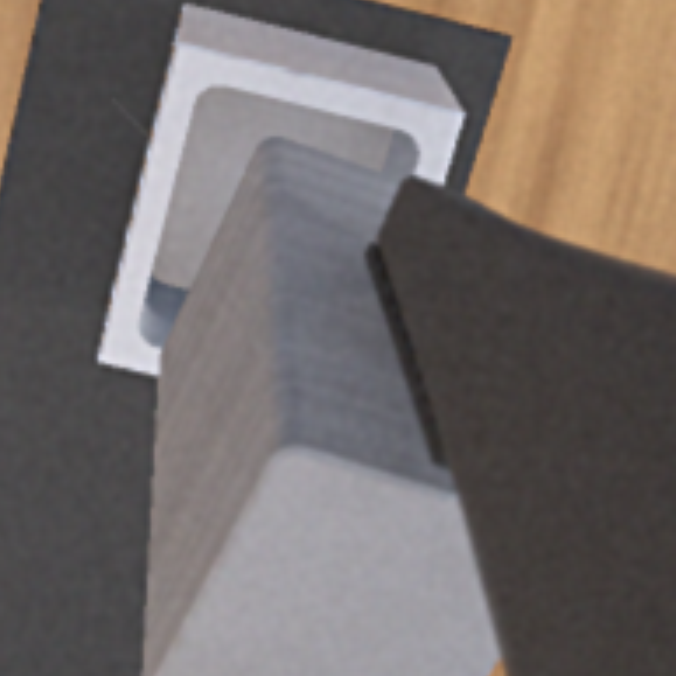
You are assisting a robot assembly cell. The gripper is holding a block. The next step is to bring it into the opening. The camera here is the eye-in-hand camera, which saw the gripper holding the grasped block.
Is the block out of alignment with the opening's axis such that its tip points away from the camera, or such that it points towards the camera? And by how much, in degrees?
Towards, 14°
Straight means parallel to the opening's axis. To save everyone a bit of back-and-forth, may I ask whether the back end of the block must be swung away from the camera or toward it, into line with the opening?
Toward
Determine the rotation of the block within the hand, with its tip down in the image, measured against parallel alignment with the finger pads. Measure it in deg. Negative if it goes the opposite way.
-13
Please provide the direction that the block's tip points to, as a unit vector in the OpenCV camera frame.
[0.00, -0.50, 0.87]
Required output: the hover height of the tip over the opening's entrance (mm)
16.9 mm
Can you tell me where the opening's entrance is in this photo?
(276, 241)
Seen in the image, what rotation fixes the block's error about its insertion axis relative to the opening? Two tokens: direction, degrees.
anticlockwise 8
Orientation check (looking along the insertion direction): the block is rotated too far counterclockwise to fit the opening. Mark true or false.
False
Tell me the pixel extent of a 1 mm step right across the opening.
9.3
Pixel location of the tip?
(316, 288)
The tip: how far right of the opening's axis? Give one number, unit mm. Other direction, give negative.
+3.4
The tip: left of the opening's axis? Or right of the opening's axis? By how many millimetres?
Right, 3.4 mm
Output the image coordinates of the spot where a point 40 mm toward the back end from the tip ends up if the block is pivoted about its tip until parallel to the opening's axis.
(344, 470)
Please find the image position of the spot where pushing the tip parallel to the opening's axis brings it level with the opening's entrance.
(308, 236)
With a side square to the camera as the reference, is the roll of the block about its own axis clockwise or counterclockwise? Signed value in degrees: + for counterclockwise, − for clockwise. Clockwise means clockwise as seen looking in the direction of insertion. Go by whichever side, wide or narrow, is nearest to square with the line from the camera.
-28
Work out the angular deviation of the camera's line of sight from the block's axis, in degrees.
34°
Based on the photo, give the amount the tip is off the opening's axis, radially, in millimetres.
3.4 mm
